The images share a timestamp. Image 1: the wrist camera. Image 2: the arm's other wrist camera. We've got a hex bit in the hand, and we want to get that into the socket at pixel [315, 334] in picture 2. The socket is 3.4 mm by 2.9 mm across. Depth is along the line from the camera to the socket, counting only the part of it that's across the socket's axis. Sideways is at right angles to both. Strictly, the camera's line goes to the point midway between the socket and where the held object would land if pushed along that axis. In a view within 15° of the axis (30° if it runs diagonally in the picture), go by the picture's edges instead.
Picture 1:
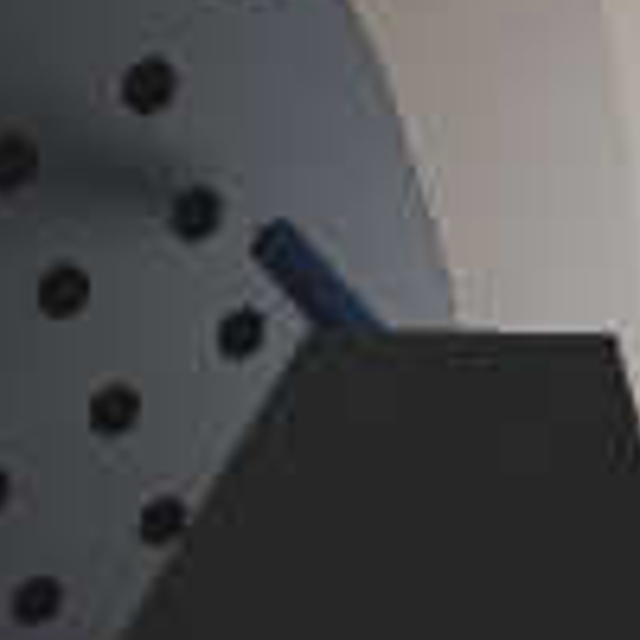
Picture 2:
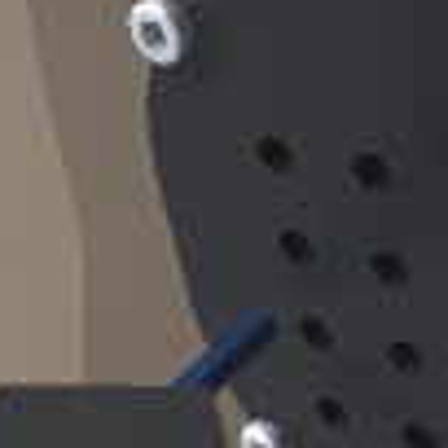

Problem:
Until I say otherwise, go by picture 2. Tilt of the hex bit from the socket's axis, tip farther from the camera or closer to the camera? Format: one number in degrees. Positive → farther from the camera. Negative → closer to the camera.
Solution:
10
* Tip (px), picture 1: [273, 241]
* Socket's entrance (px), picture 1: [196, 214]
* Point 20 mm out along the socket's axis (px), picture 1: [408, 351]
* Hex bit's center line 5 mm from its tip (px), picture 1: [314, 288]
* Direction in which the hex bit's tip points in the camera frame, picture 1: [-0.53, -0.41, 0.74]
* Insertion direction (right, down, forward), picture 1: [-0.62, -0.25, 0.74]
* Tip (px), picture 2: [262, 324]
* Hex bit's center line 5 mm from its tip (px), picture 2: [228, 357]
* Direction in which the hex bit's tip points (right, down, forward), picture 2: [0.53, -0.41, 0.74]
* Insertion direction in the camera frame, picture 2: [0.62, -0.50, 0.61]
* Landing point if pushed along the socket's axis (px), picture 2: [284, 304]
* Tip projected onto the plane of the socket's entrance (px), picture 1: [247, 224]
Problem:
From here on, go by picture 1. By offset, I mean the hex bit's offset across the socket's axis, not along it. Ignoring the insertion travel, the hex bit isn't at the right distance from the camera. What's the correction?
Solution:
Bring it closer to the camera.
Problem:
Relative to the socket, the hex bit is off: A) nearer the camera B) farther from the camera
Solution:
B
